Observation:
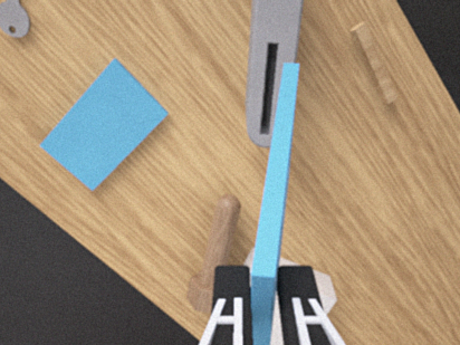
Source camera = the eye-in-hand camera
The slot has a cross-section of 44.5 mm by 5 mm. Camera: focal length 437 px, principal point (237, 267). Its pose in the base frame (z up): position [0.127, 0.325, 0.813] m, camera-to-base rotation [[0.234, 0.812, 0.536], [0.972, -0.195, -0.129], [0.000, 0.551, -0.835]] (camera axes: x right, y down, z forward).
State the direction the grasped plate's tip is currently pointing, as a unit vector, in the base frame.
[-0.30, 0.22, -0.93]

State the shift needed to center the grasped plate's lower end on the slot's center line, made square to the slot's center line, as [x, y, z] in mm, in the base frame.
[6.2, -2.2, 0.0]

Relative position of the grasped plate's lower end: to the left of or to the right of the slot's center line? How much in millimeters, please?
1 mm right

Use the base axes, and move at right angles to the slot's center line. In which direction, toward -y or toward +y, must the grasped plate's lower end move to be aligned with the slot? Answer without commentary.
-y

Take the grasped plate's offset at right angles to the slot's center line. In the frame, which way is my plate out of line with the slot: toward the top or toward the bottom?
top

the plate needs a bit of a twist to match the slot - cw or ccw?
cw

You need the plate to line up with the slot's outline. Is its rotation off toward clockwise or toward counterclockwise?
It's off toward counterclockwise.
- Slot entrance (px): (268, 91)

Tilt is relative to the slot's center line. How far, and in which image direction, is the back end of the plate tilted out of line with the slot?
8° to the left

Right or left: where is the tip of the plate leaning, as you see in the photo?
right
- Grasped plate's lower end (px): (286, 126)
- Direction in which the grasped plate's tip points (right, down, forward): [0.14, -0.80, 0.59]
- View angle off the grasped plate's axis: 35°
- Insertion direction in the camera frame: [0.00, -0.55, 0.83]
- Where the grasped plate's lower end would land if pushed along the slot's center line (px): (270, 77)

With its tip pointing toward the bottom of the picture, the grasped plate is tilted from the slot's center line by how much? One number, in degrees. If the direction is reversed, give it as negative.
-20
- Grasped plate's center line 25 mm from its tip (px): (280, 175)

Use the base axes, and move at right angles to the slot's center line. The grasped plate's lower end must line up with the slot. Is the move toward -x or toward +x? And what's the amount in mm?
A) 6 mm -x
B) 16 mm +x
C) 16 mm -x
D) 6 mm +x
D
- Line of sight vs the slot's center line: 12°
